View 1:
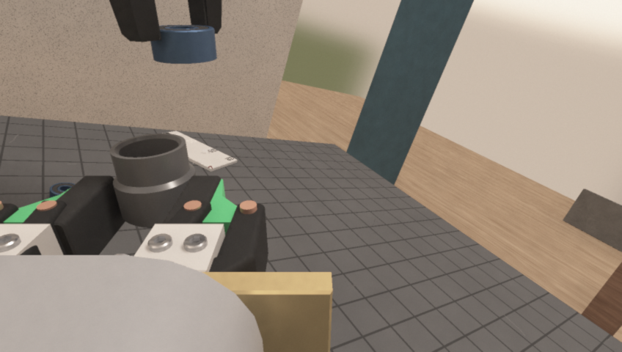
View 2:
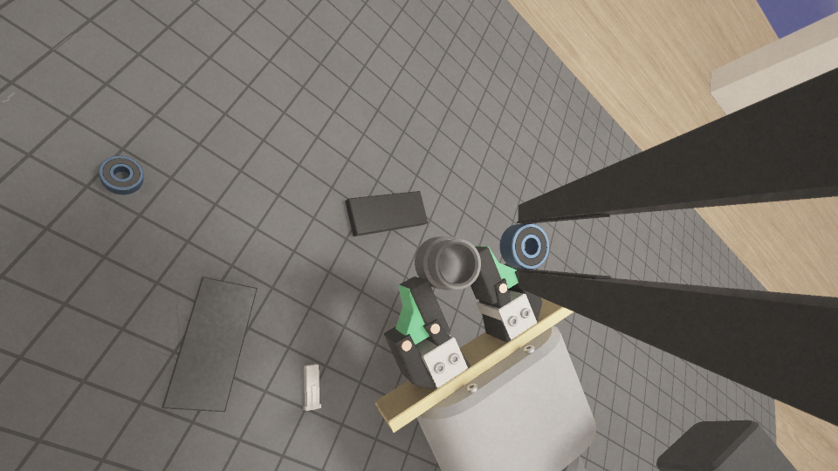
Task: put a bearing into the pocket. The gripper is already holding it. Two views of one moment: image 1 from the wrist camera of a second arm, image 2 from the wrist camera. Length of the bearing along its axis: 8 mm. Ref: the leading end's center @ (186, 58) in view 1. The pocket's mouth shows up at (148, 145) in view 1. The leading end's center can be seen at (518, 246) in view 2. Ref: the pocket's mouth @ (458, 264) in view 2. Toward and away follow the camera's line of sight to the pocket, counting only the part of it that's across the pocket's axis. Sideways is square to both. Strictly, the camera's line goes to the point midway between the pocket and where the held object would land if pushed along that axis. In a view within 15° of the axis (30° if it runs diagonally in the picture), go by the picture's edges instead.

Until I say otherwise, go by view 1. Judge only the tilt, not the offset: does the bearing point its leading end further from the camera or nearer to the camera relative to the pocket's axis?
further
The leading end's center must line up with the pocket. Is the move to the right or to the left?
left
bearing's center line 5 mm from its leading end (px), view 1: (183, 39)
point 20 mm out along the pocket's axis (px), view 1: (134, 81)
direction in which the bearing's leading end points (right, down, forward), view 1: [-0.03, 0.88, 0.47]
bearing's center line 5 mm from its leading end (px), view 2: (526, 246)
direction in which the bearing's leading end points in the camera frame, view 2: [-0.39, 0.02, 0.92]
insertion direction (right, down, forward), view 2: [-0.36, 0.03, 0.93]
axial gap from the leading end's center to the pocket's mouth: 26 mm
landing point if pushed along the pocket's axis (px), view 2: (485, 246)
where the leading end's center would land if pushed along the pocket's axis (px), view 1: (199, 143)
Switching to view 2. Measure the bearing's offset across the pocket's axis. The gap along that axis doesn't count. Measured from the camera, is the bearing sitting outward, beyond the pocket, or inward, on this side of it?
Outward
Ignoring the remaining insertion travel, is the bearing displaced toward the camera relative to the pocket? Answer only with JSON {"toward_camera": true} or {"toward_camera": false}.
{"toward_camera": false}
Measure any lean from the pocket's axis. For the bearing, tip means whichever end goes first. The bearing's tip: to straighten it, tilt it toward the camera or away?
Away, by 2°.
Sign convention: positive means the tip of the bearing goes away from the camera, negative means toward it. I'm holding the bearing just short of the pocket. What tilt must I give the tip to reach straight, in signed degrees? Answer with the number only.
2
